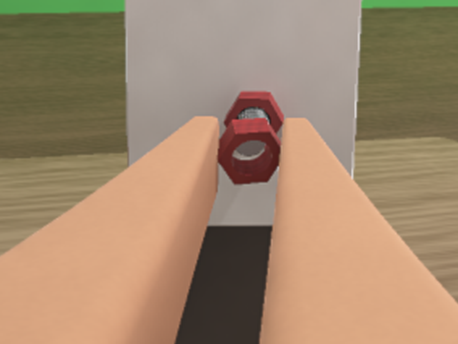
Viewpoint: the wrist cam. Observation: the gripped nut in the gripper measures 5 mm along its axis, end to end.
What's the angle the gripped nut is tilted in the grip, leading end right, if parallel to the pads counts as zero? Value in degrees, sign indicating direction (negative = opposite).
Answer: -12
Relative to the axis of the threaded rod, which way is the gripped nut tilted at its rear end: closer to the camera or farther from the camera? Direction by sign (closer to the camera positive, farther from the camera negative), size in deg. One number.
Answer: -7
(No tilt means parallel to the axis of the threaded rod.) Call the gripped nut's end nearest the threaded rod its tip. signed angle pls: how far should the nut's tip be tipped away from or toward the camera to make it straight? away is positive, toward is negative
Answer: +7°
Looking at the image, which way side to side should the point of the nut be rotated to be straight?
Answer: Right
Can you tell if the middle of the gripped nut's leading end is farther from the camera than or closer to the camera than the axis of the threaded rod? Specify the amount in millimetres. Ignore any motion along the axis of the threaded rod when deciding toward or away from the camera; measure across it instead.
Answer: 0.9 mm closer
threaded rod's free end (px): (249, 141)
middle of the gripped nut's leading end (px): (247, 143)
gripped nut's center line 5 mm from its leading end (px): (252, 158)
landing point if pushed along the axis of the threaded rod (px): (249, 136)
